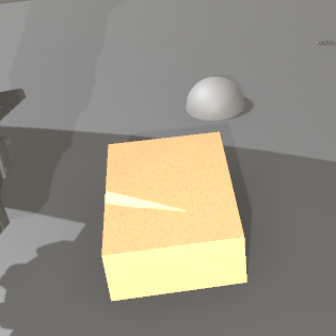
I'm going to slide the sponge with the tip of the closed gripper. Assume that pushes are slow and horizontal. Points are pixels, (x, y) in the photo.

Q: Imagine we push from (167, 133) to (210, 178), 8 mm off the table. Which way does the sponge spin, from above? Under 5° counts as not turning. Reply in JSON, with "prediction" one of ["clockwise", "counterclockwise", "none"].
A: {"prediction": "clockwise"}
